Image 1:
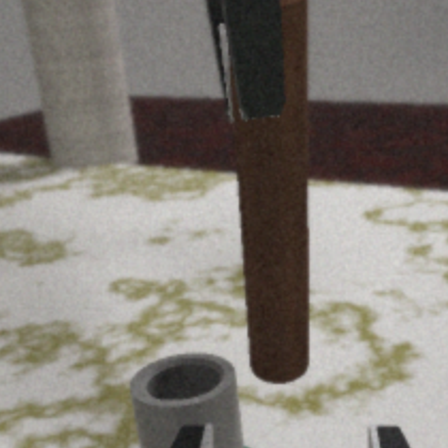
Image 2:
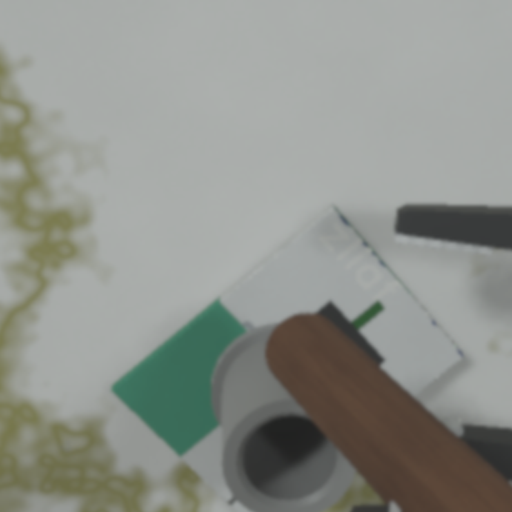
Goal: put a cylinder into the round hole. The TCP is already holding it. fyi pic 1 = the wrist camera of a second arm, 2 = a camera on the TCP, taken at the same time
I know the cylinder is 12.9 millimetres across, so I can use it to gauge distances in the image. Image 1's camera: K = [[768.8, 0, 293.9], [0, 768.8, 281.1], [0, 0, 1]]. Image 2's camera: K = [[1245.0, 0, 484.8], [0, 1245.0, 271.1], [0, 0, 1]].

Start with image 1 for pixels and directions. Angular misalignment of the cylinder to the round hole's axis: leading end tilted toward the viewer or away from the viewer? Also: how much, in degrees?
15° away

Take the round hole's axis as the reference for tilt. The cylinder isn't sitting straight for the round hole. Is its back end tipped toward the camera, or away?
Toward

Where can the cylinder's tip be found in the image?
(279, 362)

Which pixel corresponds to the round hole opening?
(182, 378)

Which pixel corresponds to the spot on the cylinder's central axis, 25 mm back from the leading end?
(276, 269)

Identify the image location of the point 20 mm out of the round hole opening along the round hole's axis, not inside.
(170, 293)

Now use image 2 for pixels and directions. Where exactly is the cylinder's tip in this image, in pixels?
(303, 349)

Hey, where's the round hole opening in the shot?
(290, 461)

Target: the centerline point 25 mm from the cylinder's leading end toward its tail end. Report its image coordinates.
(357, 404)

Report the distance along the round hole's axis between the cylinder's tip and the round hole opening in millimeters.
1.8 mm

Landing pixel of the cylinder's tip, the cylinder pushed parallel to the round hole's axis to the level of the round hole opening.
(302, 345)

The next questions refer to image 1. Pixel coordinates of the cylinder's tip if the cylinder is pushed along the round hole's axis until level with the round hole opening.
(280, 370)

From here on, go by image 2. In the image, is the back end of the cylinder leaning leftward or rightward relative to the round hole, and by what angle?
Rightward, 15°

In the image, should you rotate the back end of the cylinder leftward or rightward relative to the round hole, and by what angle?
Leftward, 15°
